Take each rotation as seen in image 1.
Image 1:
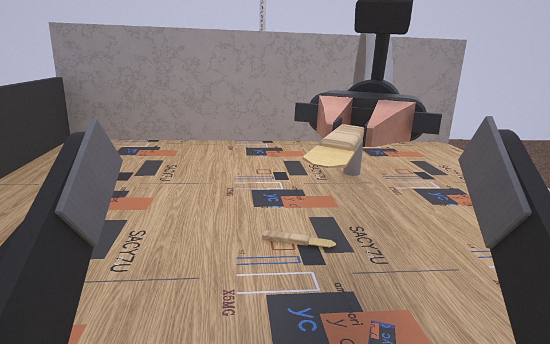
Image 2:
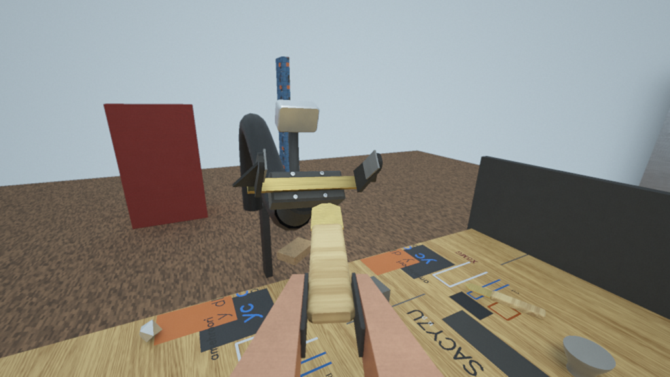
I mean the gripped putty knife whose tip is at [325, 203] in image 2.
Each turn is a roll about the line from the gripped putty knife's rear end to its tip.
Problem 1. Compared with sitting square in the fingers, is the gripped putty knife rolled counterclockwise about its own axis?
no
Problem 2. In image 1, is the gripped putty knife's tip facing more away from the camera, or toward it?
toward
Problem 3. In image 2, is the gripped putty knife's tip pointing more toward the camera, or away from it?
away
